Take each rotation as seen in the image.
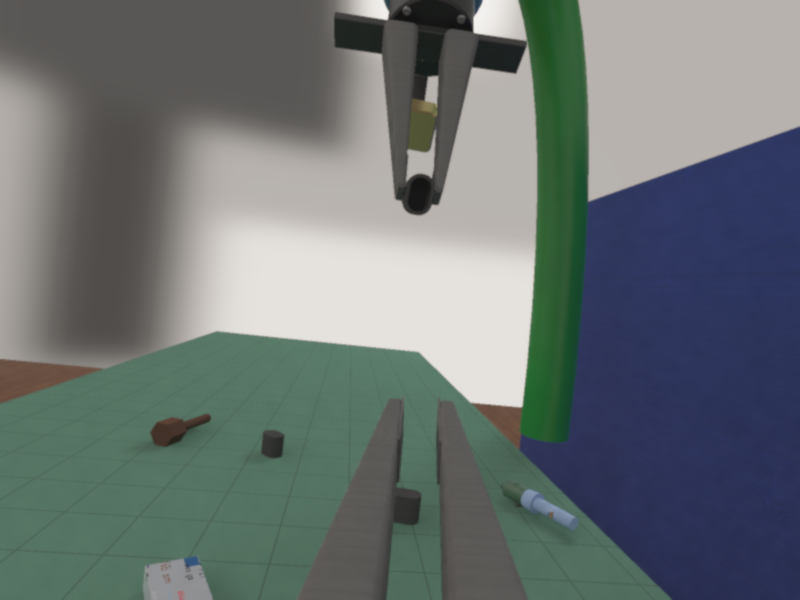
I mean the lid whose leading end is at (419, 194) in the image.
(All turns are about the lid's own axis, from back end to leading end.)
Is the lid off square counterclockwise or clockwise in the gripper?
Clockwise
